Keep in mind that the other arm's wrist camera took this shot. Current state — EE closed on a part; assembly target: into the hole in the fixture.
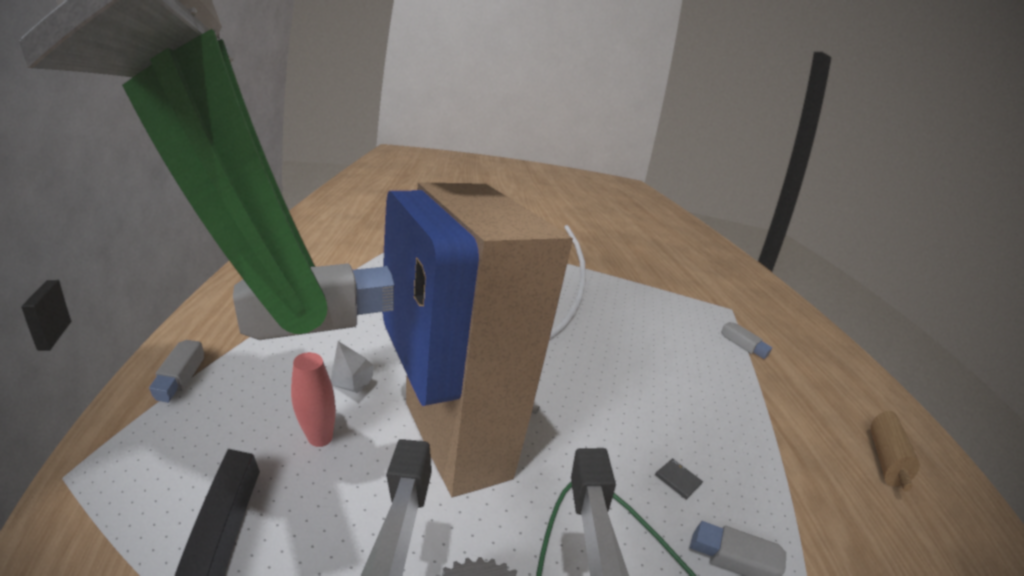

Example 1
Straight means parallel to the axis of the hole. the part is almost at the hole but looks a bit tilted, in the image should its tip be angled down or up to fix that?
its tip should be angled down.

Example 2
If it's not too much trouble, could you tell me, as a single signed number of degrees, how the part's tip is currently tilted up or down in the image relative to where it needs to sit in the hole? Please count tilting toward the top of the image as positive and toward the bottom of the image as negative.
+2°
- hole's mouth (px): (419, 284)
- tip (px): (390, 290)
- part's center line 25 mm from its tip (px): (318, 299)
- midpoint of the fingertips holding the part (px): (310, 313)
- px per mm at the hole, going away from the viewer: 0.8
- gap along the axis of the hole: 1.00 cm
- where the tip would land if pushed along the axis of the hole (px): (418, 288)
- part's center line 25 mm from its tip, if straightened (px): (318, 297)
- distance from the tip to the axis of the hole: 0.24 cm
